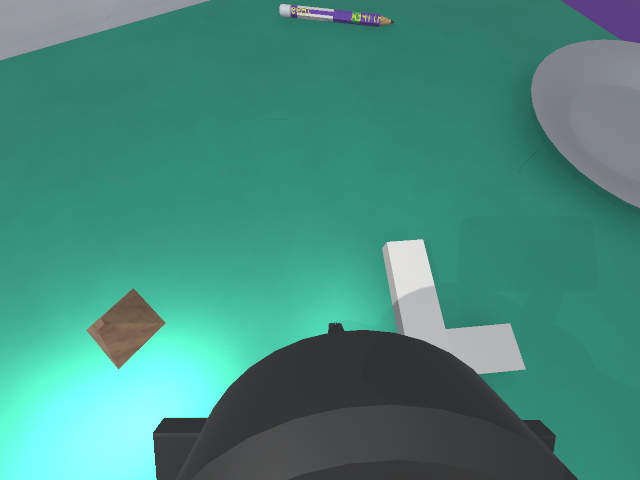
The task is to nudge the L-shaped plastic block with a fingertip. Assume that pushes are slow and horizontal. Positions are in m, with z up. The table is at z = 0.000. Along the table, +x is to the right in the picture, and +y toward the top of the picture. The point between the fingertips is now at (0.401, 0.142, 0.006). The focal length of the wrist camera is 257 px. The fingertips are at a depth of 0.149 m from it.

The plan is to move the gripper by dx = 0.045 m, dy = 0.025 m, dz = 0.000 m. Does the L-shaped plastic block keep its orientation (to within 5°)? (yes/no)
no

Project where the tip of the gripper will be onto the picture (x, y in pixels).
(407, 284)

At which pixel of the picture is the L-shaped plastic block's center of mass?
(434, 318)

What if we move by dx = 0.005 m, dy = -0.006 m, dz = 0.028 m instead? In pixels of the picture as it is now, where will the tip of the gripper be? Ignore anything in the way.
(350, 335)

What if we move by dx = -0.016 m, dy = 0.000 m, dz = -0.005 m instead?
(308, 326)
